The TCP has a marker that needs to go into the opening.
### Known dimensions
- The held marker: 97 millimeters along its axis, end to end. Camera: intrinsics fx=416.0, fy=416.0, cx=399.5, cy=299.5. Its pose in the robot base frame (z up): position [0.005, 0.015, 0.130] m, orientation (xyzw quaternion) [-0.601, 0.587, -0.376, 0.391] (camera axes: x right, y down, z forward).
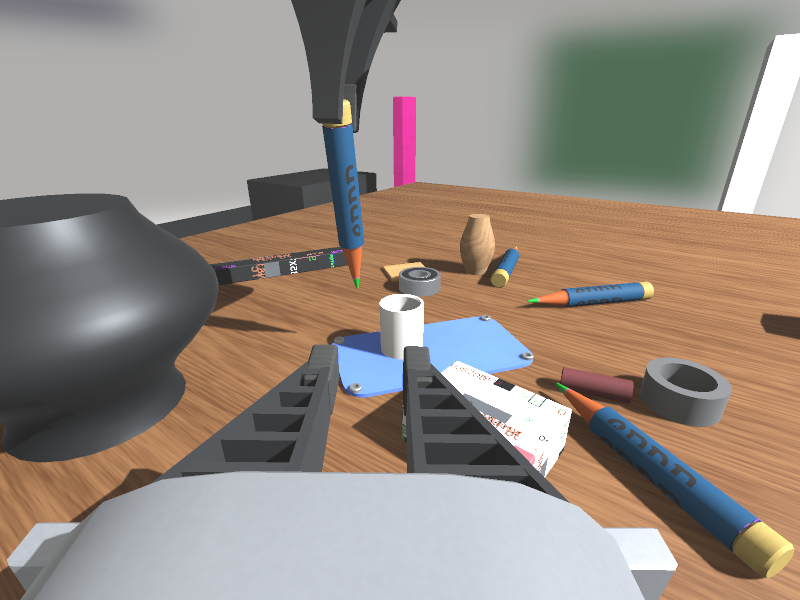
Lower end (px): (357, 288)
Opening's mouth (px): (401, 302)
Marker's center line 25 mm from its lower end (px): (352, 248)
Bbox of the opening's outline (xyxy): [383, 295, 419, 310]
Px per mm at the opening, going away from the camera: 0.7
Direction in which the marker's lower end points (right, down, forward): [0.04, 0.82, 0.57]
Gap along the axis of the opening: 7.3 mm
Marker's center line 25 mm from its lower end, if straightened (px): (354, 245)
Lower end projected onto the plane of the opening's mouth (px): (357, 299)
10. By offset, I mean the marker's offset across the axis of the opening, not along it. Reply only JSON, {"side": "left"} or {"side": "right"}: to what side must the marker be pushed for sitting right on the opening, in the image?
{"side": "right"}
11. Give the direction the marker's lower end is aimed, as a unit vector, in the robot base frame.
[0.19, -0.03, -0.98]
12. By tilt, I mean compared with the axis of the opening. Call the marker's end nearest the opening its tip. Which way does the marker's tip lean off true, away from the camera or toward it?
Away
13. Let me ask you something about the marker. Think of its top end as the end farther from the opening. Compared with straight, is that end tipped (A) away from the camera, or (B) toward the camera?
B
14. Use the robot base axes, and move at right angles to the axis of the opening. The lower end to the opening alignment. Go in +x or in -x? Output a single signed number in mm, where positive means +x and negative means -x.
-3.8
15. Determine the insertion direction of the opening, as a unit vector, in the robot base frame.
[0.00, 0.00, -1.00]
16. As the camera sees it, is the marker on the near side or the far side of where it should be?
the far side
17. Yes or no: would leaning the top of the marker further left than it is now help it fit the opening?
no
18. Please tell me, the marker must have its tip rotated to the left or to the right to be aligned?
To the left.
